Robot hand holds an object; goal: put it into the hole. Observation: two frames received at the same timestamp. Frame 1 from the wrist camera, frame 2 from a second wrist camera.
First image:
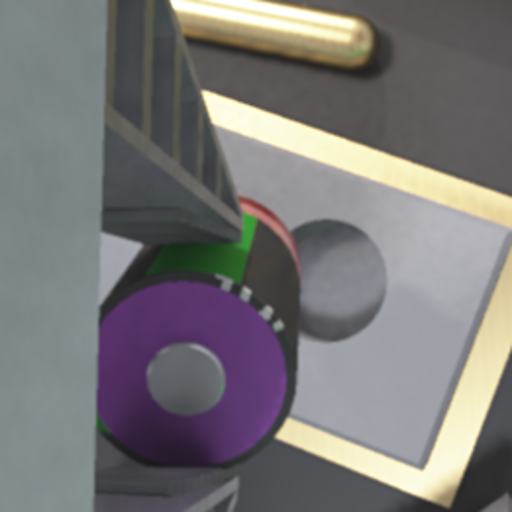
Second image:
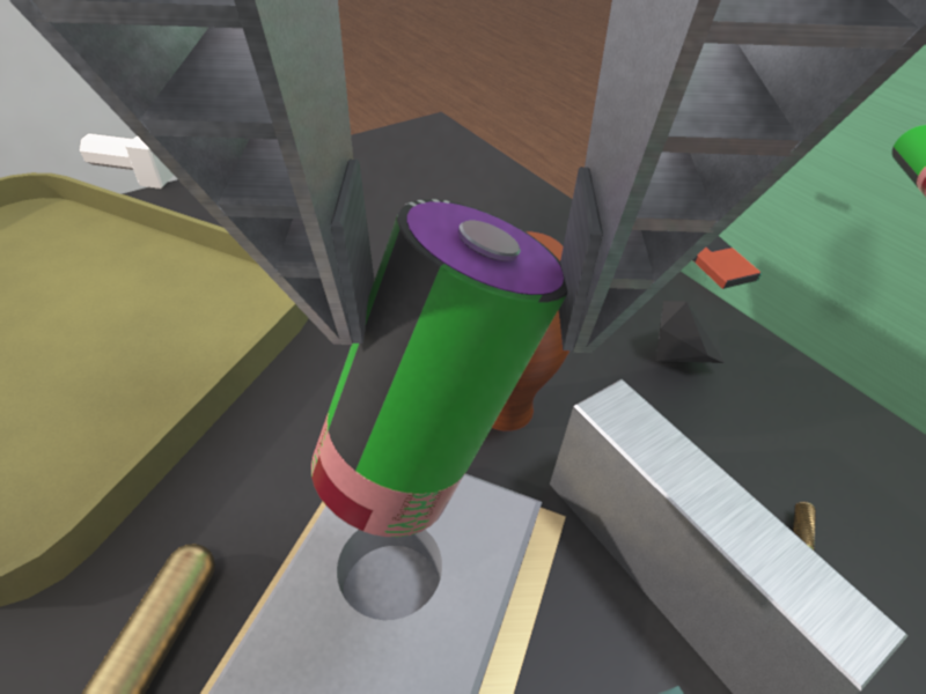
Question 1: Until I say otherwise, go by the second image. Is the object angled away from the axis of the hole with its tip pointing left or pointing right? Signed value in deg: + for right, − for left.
-19.9
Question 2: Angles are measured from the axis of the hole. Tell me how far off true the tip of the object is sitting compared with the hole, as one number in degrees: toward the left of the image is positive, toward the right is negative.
19.9°
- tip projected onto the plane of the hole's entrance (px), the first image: (292, 285)
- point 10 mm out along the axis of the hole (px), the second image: (388, 548)
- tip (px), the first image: (223, 270)
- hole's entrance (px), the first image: (325, 280)
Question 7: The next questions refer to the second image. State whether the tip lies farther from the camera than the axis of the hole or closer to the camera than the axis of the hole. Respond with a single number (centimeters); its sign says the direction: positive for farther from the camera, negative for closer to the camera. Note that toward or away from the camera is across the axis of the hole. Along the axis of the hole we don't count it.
-0.75
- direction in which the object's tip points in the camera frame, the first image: [-0.02, -0.30, 0.95]
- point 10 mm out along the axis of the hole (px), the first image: (316, 278)
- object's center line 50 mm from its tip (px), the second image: (487, 244)
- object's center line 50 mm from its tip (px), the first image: (186, 377)
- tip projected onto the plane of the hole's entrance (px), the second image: (390, 594)
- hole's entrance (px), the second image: (389, 565)
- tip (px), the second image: (381, 477)
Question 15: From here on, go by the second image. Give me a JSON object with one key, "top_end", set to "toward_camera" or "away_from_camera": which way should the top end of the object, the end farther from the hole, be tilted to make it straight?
{"top_end": "toward_camera"}
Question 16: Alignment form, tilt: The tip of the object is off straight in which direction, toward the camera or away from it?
The tip is off straight by 7.5° toward the camera.
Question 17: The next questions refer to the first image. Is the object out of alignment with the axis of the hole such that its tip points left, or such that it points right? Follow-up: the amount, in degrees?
left, 10.4°
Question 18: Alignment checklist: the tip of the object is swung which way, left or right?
left
